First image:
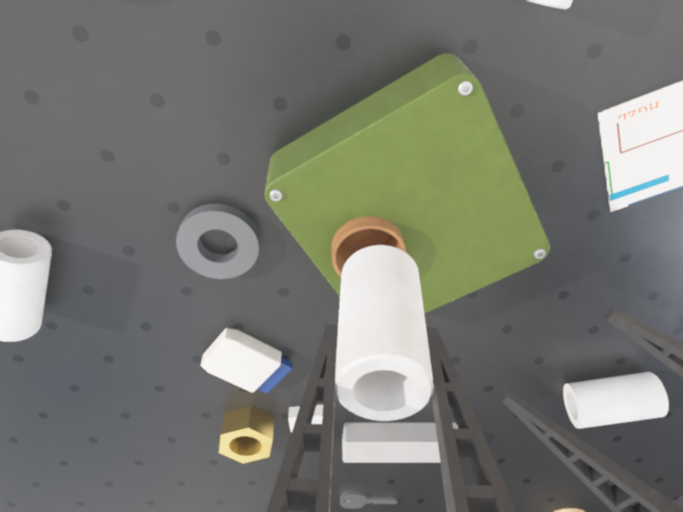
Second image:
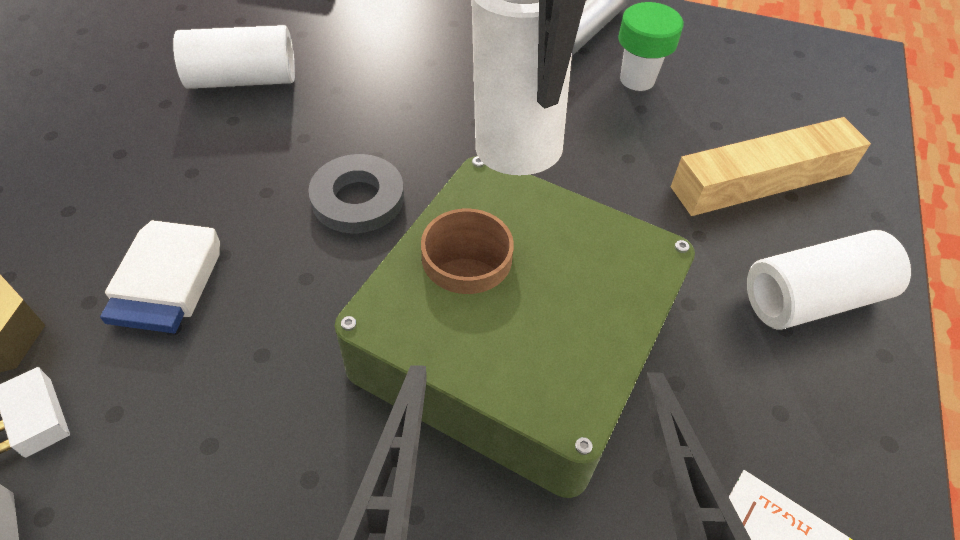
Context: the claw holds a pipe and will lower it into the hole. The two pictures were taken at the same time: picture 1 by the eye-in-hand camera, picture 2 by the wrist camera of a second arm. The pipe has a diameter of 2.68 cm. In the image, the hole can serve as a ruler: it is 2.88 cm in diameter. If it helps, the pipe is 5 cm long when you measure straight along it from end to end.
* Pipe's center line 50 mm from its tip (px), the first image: (383, 389)
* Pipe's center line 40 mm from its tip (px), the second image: (523, 25)
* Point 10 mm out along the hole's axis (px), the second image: (468, 223)
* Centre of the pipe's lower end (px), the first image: (380, 276)
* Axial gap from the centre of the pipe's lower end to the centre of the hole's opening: 37 mm
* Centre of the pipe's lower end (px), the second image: (519, 146)
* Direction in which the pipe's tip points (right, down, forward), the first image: [0.05, -0.58, 0.81]
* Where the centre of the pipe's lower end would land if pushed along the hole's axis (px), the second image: (510, 224)
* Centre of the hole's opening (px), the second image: (467, 243)
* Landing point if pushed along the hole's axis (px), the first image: (370, 222)

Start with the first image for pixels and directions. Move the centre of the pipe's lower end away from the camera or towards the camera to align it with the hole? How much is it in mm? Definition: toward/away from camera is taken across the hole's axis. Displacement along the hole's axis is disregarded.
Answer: Away, 17 mm

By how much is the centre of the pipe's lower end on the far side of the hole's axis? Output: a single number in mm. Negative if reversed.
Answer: -17
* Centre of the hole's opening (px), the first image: (369, 257)

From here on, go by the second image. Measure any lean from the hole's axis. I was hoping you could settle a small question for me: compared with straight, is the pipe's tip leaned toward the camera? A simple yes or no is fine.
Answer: Yes

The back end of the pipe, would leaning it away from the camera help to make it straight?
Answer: No
